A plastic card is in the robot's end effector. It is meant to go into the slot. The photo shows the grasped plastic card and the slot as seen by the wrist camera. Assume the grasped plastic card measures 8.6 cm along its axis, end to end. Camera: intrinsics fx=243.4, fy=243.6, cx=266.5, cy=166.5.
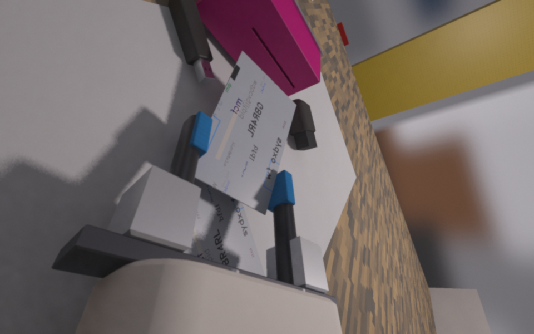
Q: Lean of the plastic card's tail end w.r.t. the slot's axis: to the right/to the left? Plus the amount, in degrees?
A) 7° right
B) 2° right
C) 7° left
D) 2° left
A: C
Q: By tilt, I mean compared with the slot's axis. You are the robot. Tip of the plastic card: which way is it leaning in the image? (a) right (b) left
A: a
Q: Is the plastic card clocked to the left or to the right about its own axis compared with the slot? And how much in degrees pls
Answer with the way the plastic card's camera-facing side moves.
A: 9° left
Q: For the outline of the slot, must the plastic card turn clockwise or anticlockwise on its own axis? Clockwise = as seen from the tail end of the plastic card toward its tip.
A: Clockwise
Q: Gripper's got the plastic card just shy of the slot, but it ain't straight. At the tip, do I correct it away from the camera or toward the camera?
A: Away
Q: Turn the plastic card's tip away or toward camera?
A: away
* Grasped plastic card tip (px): [271, 80]
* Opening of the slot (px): [275, 60]
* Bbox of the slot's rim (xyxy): [251, 28, 294, 87]
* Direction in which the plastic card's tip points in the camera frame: [0.26, -0.87, 0.42]
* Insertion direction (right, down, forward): [0.12, -0.83, 0.54]
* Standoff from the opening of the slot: 22.2 mm
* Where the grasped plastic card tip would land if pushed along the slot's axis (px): [274, 60]
